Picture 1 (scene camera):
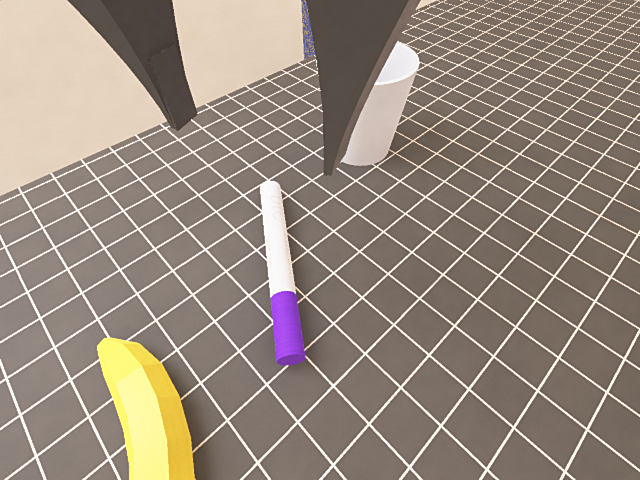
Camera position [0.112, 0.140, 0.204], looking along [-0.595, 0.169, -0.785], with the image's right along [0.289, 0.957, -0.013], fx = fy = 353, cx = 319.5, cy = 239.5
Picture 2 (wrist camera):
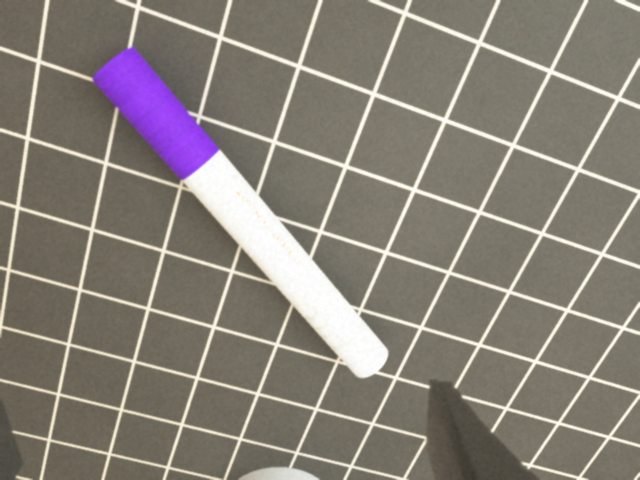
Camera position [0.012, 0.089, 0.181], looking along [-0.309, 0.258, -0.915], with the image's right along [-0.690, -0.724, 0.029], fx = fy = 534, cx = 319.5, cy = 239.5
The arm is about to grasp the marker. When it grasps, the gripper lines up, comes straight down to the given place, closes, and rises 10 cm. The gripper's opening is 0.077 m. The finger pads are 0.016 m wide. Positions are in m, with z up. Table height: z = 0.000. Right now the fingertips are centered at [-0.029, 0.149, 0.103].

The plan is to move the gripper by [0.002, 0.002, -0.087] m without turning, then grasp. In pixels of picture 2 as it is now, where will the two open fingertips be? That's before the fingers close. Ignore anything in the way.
[133, 242] and [363, 232]

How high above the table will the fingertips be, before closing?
0.016 m

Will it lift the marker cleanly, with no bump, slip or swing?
No

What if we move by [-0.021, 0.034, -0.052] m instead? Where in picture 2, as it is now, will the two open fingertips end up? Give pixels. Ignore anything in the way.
[92, 406] and [345, 394]

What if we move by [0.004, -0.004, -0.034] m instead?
[78, 309] and [399, 295]
